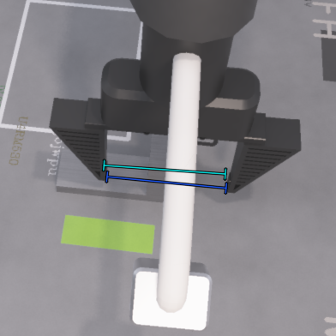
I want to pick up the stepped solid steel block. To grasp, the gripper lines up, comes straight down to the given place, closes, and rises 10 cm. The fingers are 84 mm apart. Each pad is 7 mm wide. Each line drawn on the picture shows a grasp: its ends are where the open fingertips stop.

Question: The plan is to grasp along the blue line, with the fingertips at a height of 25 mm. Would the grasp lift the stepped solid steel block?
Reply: Yes.
